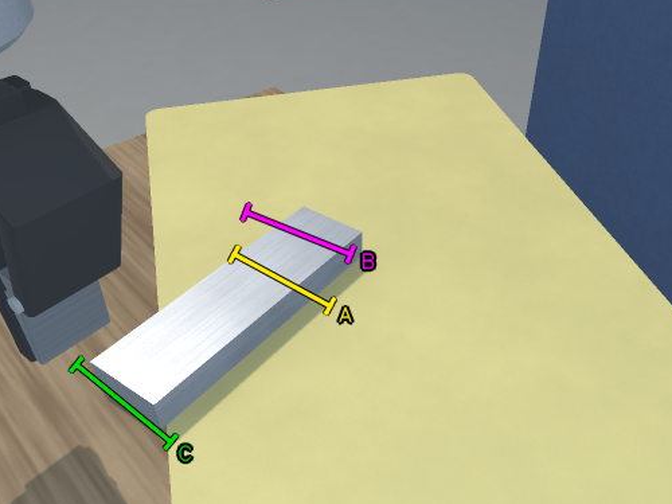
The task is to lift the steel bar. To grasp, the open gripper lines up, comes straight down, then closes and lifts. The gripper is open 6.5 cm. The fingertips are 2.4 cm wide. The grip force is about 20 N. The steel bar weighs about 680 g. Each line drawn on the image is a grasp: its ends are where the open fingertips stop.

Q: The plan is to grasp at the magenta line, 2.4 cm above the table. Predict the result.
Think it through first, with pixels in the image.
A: Open fingertips: [245, 212] and [350, 254]
Way in: clear.
Between the pads: nothing. They close 0.8 cm short of it.
Answer: The fingers miss it, and close on air.
